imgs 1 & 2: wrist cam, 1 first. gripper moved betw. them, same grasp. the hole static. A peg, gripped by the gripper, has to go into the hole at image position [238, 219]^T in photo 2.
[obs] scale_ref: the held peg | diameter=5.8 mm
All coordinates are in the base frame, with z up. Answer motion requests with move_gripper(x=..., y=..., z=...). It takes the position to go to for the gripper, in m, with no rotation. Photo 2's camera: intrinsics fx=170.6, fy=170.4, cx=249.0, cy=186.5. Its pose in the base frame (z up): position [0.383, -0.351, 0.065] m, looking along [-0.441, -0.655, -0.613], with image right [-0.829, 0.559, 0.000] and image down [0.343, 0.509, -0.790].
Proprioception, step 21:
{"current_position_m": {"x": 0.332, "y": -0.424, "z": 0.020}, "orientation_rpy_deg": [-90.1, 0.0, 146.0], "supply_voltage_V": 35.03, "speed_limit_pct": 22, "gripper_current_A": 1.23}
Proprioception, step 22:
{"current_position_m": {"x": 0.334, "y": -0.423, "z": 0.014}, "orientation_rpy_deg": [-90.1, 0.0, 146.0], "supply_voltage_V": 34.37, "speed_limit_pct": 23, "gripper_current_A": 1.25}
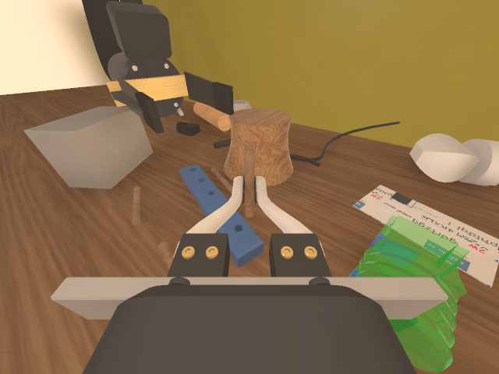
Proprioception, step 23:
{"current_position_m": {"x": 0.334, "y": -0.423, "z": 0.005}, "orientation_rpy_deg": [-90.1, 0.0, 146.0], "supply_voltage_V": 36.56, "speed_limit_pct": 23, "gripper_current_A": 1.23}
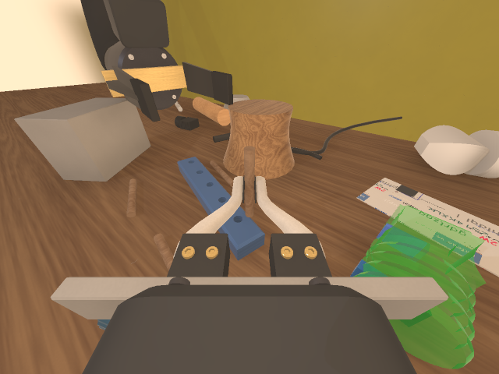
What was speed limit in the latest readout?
23%
